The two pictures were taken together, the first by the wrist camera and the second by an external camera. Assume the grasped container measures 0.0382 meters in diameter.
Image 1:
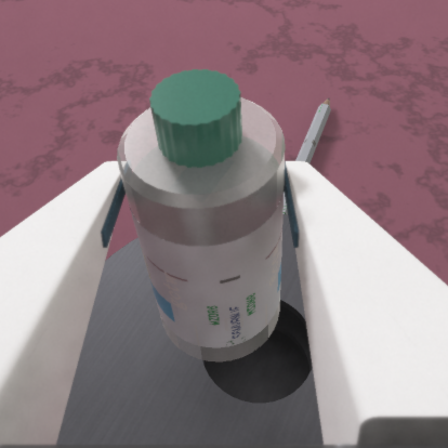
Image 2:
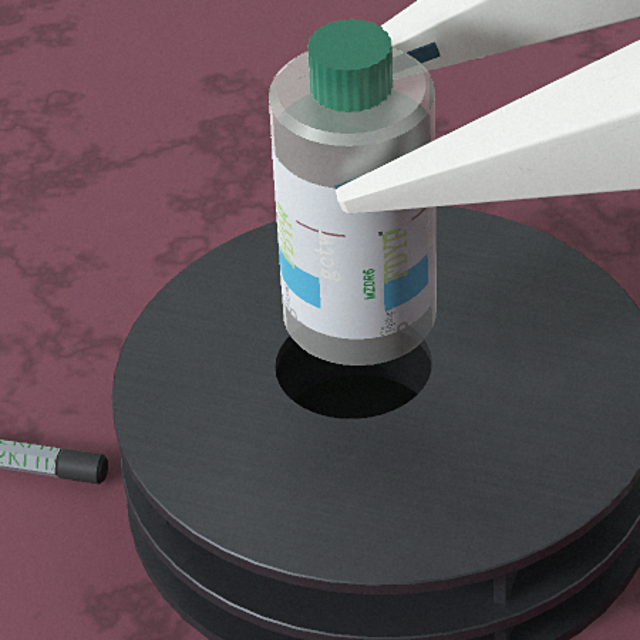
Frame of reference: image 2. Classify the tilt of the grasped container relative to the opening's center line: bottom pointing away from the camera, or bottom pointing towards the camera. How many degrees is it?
2 deg away

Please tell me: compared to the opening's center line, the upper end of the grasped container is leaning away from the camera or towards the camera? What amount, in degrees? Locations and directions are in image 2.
2 deg towards

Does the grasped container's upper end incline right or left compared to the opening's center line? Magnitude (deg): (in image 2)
1 deg right

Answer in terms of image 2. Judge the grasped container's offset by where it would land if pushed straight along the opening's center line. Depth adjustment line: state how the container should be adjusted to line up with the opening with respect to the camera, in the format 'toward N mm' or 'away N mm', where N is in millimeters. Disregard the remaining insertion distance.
away 12.5 mm

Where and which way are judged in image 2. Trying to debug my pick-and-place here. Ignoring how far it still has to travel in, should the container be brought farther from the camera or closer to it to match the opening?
Farther
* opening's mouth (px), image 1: (257, 344)
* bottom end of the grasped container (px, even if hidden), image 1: (220, 307)
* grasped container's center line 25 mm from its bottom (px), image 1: (215, 262)
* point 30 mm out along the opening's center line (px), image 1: (259, 300)
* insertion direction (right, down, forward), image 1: [0.02, 0.72, 0.69]
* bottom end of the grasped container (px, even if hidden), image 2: (359, 317)
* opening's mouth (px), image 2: (353, 363)
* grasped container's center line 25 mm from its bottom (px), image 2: (357, 243)
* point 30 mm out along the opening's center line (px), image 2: (348, 278)
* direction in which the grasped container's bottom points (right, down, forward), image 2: [0.08, 0.74, 0.67]
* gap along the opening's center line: 27.8 mm
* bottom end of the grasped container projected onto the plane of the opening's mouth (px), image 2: (364, 396)
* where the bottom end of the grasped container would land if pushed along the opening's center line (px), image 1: (222, 347)
